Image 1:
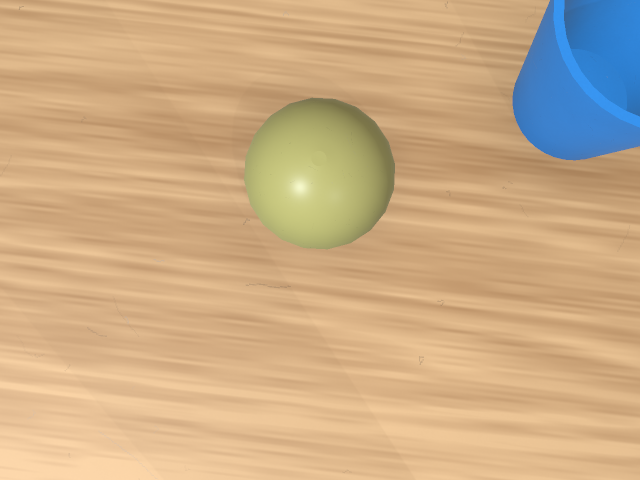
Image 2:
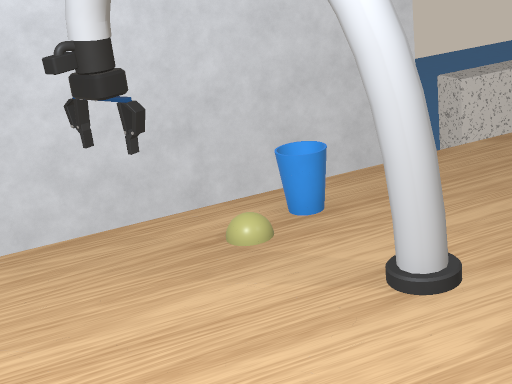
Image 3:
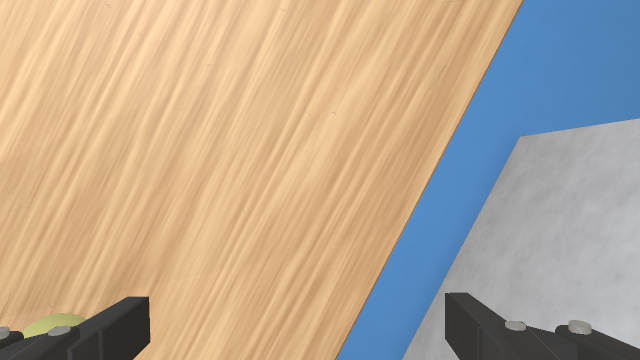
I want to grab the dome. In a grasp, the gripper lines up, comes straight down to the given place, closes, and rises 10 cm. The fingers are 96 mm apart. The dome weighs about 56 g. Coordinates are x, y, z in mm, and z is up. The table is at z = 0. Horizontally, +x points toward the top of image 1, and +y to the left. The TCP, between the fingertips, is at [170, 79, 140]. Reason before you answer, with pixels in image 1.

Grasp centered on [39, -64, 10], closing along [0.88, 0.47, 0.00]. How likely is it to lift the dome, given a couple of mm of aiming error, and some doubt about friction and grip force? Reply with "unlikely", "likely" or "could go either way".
Open fingertips: [269, 76] and [366, 258]
Their height above the table: 10 mm
Way in: clear.
The fingers overlap it by 26 mm from their tips.
Width at the pads: 68 mm
Once gripped, the pads press on it about 15° from head-on.
Weight: about 56 g
Center of mass: [319, 168], 0 mm horizontally from the middle of where it's gripped
The pads can hold that.
Answer: likely
